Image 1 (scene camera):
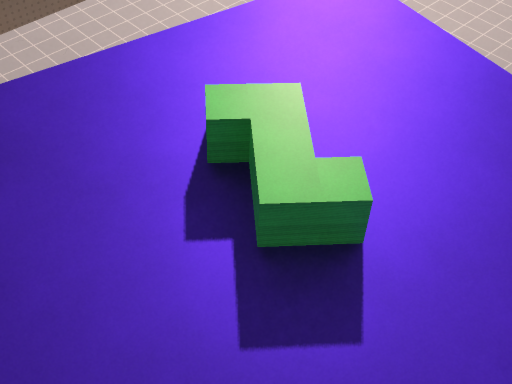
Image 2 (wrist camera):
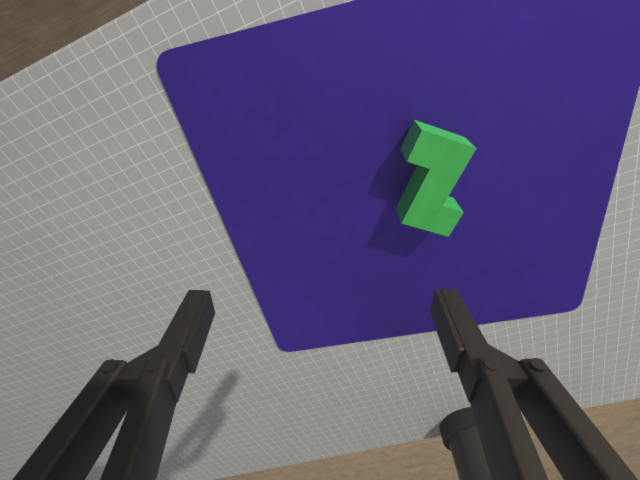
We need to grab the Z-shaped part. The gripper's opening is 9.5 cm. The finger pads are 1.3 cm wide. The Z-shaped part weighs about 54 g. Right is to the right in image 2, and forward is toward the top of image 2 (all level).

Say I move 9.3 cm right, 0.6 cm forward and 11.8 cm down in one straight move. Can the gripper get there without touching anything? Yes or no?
Yes

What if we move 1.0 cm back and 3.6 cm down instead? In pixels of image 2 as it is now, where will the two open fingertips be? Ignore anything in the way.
[233, 268] and [411, 267]

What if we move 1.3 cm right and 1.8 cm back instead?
[247, 330] and [452, 329]

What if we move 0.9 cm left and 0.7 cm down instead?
[197, 291] and [408, 290]

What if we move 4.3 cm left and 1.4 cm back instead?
[123, 323] and [331, 322]
